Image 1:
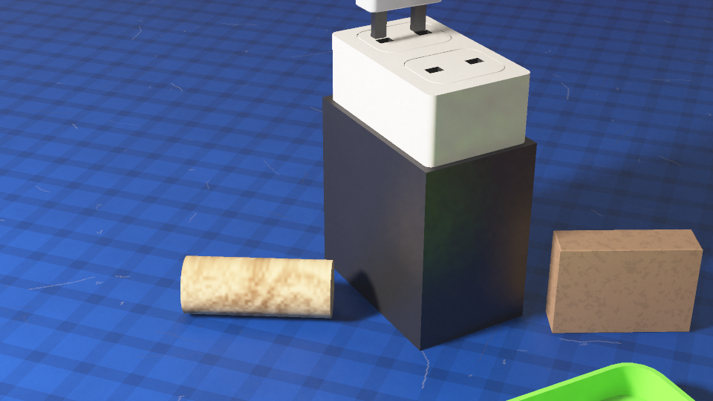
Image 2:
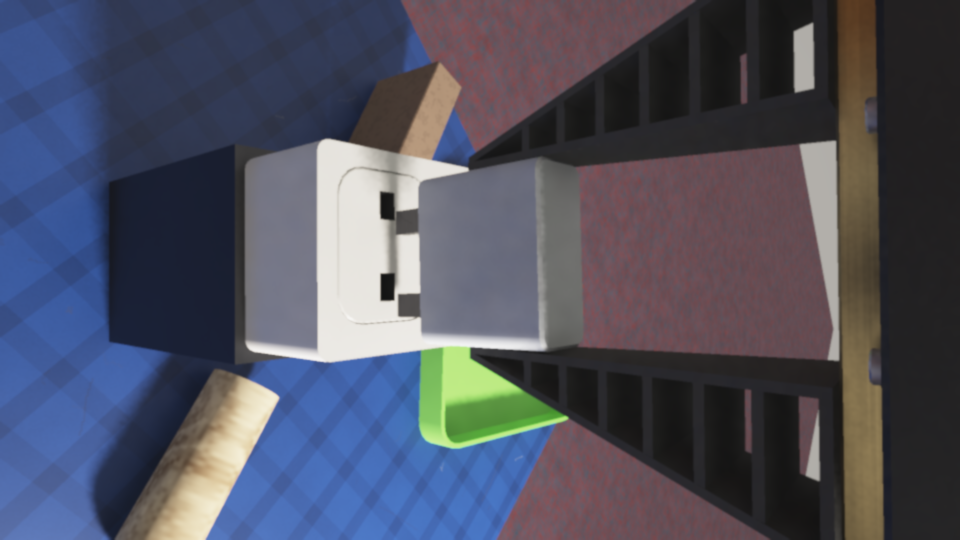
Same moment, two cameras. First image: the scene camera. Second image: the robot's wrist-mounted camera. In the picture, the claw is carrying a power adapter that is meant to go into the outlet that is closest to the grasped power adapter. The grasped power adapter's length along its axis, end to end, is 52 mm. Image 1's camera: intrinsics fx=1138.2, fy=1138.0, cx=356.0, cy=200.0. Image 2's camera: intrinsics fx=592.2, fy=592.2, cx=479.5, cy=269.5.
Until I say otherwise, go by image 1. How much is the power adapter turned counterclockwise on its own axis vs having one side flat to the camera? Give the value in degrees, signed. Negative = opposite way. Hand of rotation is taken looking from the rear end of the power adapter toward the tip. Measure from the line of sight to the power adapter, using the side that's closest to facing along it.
32

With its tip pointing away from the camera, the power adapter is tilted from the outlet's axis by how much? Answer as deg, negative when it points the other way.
-1

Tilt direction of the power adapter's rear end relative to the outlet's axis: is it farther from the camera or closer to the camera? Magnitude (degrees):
Farther, 1°

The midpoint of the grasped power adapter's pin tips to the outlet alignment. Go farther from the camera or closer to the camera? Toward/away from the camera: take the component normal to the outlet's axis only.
Farther
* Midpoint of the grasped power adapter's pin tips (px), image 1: (398, 33)
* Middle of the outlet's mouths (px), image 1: (404, 36)
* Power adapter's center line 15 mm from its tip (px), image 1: (399, 3)
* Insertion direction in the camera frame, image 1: [0.00, 0.88, 0.48]
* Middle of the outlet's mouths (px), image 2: (387, 246)
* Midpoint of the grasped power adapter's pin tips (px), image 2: (401, 264)
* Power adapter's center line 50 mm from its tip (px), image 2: (556, 254)
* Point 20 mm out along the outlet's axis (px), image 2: (440, 243)
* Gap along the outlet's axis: 2.9 mm
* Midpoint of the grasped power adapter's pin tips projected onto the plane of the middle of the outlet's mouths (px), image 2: (393, 264)
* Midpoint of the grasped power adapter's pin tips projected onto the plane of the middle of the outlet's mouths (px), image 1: (398, 39)
